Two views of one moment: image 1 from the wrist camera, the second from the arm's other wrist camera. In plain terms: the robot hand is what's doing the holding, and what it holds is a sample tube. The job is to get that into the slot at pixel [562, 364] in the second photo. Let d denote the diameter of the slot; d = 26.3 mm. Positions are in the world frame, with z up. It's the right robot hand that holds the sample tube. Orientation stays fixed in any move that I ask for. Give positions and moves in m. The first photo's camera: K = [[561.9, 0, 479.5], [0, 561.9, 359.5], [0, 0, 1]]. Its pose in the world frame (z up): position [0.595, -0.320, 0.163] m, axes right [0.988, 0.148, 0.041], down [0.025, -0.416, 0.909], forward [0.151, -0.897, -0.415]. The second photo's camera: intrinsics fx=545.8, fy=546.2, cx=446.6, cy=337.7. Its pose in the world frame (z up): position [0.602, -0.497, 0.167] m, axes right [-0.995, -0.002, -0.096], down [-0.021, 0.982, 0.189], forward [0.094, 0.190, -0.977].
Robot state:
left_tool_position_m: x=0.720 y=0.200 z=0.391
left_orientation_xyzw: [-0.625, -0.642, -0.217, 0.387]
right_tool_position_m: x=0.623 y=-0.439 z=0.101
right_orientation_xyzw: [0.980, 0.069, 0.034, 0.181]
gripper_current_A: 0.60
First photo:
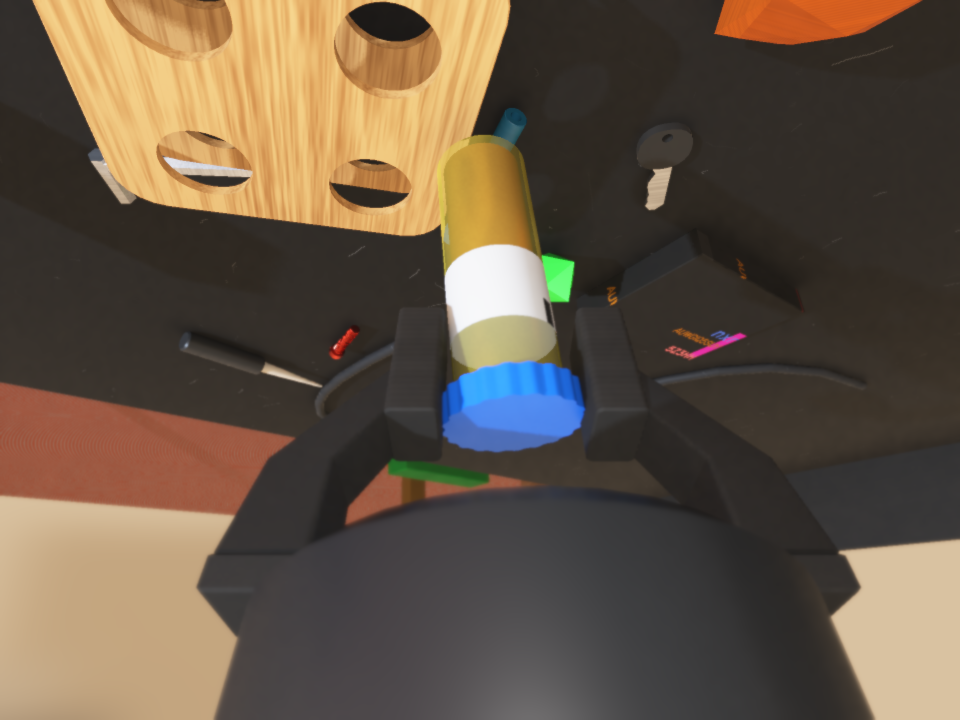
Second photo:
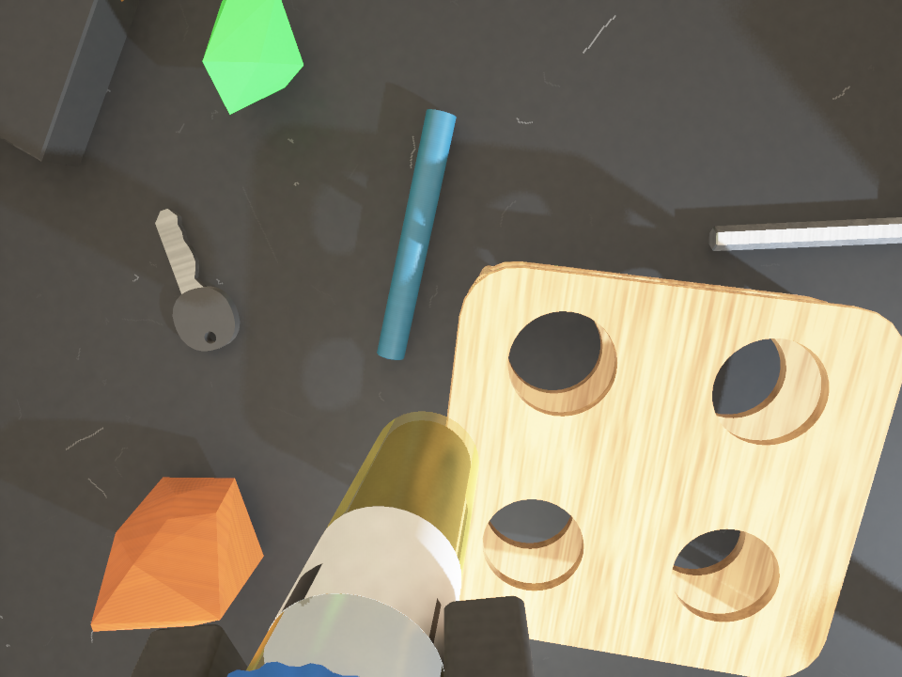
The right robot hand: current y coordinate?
-0.439 m

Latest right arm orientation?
[0.980, 0.069, 0.034, 0.181]
